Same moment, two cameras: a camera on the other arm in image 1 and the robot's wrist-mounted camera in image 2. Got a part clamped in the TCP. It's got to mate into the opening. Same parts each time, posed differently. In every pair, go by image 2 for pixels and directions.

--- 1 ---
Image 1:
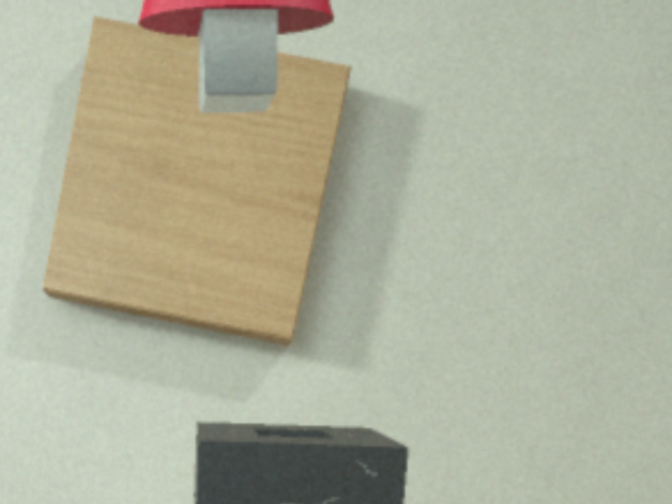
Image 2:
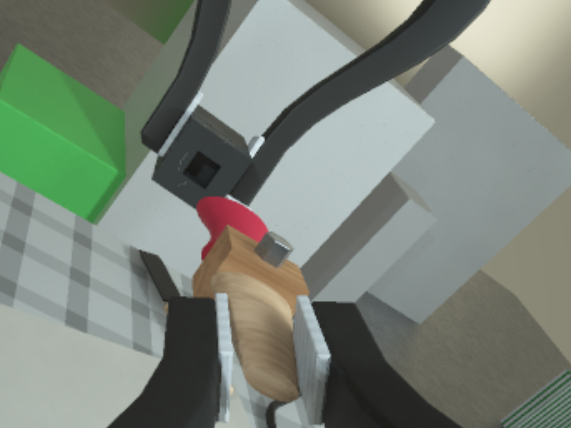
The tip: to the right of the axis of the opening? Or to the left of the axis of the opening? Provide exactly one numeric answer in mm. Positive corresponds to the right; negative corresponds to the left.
5.6
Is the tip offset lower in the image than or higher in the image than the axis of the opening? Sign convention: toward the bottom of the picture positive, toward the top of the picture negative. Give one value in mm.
2.8
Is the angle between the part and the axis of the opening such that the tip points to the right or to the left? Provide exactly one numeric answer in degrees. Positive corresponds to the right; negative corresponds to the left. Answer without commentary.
-2

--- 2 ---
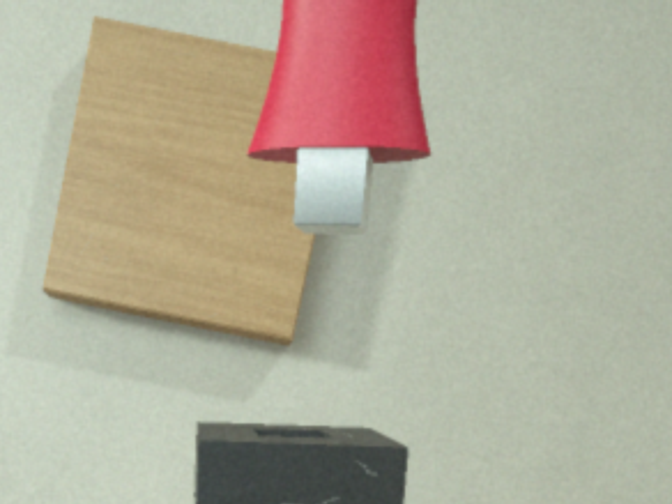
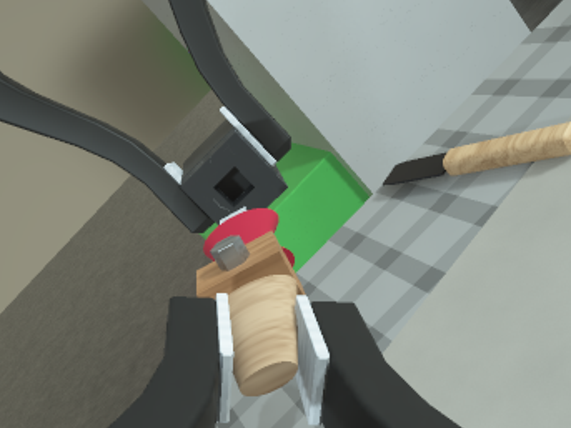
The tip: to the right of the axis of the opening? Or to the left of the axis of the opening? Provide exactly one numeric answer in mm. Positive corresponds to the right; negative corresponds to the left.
0.3
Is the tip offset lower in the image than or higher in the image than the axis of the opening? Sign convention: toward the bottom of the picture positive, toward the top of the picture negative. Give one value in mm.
3.9
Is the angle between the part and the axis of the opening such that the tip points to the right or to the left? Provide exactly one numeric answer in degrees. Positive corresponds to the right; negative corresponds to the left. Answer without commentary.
0

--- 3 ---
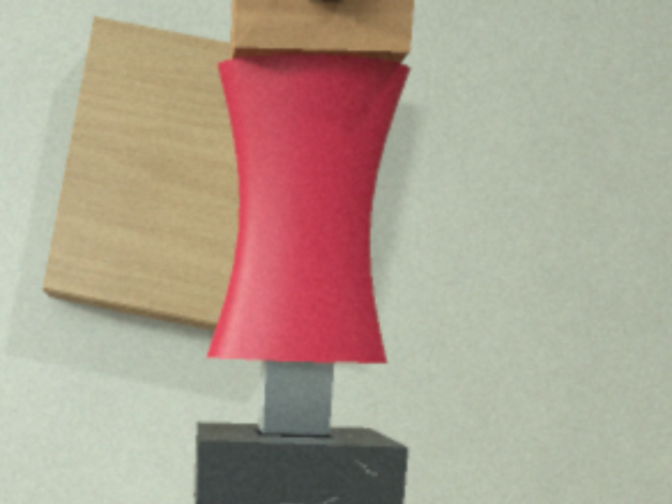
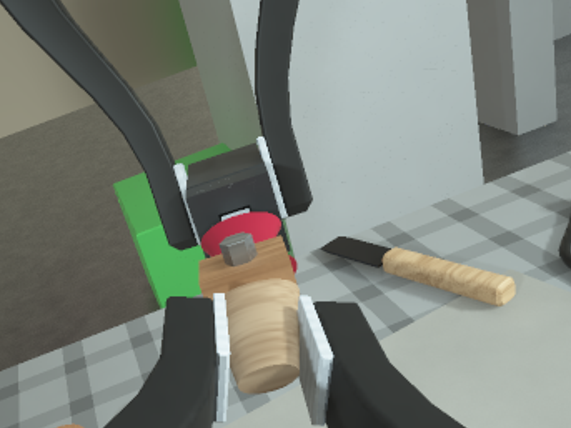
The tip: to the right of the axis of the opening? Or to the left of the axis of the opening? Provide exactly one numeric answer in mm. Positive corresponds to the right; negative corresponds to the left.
0.0
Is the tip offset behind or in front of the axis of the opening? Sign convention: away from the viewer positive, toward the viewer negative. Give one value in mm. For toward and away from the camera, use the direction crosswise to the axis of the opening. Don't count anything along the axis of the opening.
0.0
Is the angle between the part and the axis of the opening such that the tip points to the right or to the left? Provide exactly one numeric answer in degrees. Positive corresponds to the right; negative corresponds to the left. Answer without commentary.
0
